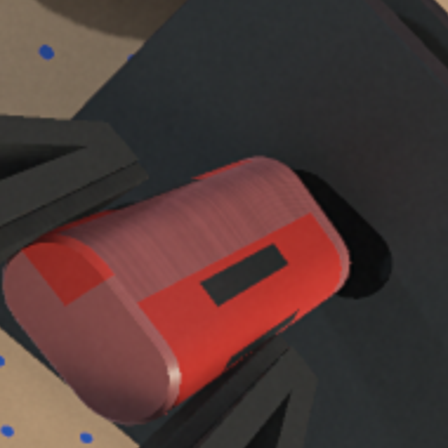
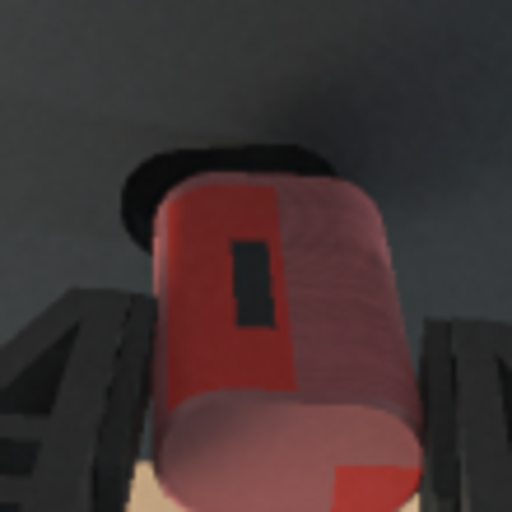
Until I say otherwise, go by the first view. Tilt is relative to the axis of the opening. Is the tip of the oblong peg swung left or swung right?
It's swung right.
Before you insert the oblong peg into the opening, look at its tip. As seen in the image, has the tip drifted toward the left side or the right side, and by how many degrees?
The right side, 3 degrees
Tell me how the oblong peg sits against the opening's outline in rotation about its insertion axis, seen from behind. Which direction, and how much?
Clockwise, 9 degrees
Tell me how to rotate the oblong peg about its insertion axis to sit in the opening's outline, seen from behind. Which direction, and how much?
Counterclockwise, 9 degrees
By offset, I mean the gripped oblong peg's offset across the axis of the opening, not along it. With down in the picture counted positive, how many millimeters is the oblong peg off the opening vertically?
-3.0 mm
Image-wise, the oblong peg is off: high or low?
High
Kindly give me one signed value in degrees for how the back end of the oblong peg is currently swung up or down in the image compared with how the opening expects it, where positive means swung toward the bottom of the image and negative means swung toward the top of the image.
-4°
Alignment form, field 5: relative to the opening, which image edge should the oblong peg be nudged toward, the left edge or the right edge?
Right edge
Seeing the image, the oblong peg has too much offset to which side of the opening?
The left
